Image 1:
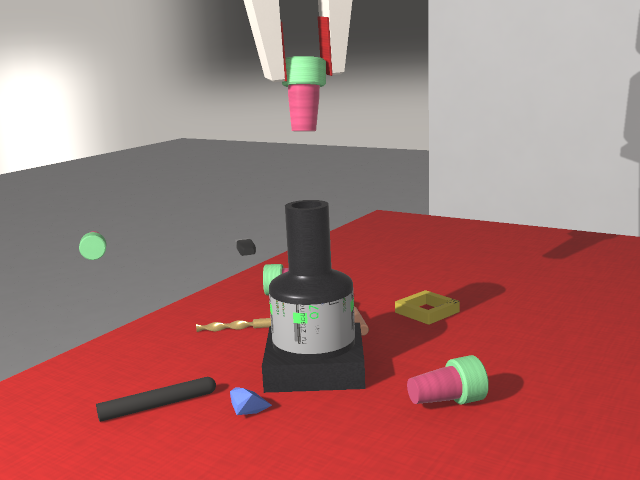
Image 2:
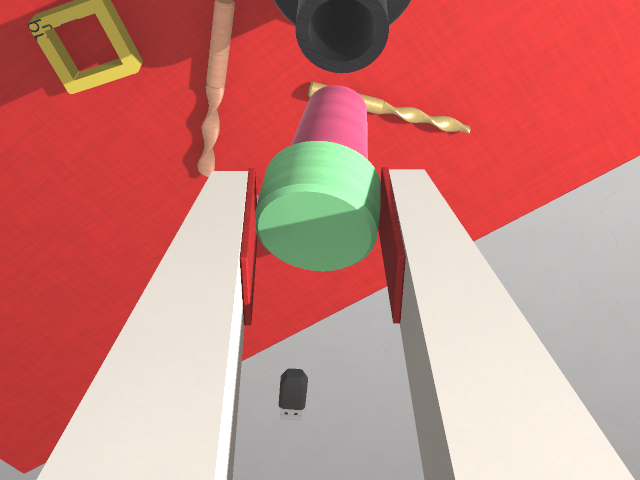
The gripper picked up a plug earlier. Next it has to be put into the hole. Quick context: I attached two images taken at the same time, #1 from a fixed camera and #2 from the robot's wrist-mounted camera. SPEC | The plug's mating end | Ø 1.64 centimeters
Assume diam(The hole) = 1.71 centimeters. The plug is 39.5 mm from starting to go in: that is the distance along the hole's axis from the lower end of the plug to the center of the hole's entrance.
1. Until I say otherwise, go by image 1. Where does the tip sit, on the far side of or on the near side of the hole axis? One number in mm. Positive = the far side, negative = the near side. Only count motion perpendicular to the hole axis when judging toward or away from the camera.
1.0
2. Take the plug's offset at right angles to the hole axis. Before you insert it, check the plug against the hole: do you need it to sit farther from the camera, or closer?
Closer
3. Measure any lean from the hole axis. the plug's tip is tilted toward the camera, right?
yes
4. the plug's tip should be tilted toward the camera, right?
no
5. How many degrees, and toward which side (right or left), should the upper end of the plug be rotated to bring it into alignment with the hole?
3° to the left
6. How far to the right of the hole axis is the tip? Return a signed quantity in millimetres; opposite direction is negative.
0.6
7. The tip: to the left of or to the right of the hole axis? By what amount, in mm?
0.6 mm right
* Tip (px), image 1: (303, 130)
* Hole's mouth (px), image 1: (306, 204)
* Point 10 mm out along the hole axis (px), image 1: (305, 186)
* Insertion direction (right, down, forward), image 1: [0.05, 0.96, 0.27]
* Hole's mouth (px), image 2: (342, 30)
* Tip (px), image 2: (337, 110)
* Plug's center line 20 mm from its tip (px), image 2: (325, 172)
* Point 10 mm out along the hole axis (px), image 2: (341, 47)
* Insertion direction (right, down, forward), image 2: [0.03, -0.62, 0.78]
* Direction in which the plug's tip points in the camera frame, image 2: [0.13, -0.72, 0.68]
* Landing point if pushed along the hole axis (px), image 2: (338, 33)
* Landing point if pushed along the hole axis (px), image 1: (307, 204)
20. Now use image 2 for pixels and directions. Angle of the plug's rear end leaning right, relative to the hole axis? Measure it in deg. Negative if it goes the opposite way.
-6
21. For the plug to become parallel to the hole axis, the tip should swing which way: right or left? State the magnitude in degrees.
6 deg left
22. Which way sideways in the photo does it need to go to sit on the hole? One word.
right
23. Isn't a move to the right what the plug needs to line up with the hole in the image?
Yes
